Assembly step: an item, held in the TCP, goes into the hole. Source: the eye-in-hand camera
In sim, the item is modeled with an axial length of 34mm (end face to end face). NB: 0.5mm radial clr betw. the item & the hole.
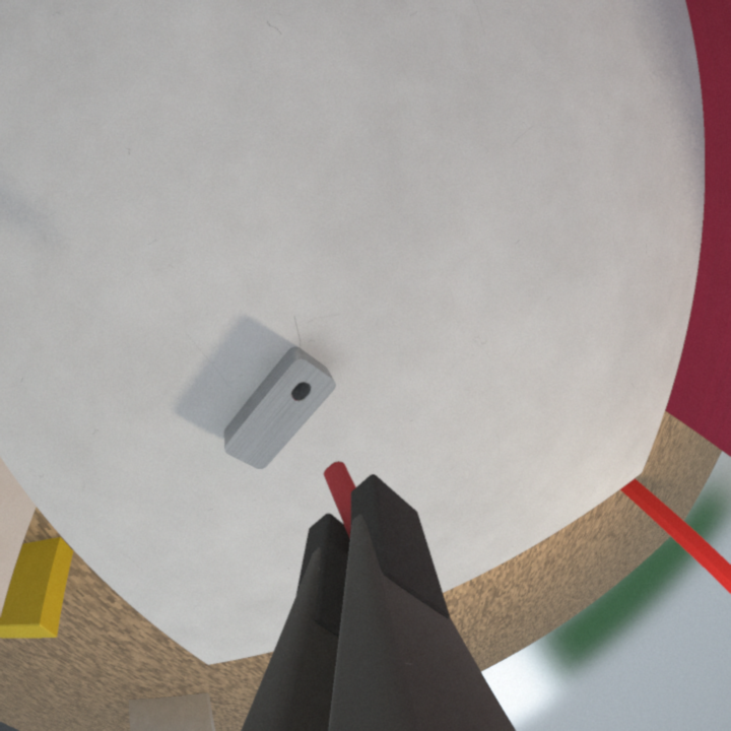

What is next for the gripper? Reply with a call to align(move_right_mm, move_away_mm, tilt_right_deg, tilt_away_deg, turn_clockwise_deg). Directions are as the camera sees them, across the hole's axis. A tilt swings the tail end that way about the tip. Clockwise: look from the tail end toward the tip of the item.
align(-0.6, -2.6, -1, 0, -4)
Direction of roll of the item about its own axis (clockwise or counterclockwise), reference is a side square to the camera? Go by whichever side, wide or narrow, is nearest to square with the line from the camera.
counterclockwise
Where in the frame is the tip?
(334, 470)
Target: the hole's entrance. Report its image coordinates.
(301, 391)
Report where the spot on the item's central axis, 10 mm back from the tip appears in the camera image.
(344, 491)
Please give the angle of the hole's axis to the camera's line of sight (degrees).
31
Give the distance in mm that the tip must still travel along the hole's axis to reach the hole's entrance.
47 mm
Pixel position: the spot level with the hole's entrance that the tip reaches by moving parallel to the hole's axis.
(304, 396)
